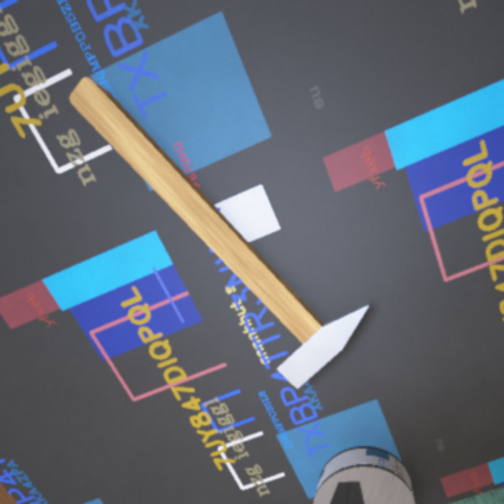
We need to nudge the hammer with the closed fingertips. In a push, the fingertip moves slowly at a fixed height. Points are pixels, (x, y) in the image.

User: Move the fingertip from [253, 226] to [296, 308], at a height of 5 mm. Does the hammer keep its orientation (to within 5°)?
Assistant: No
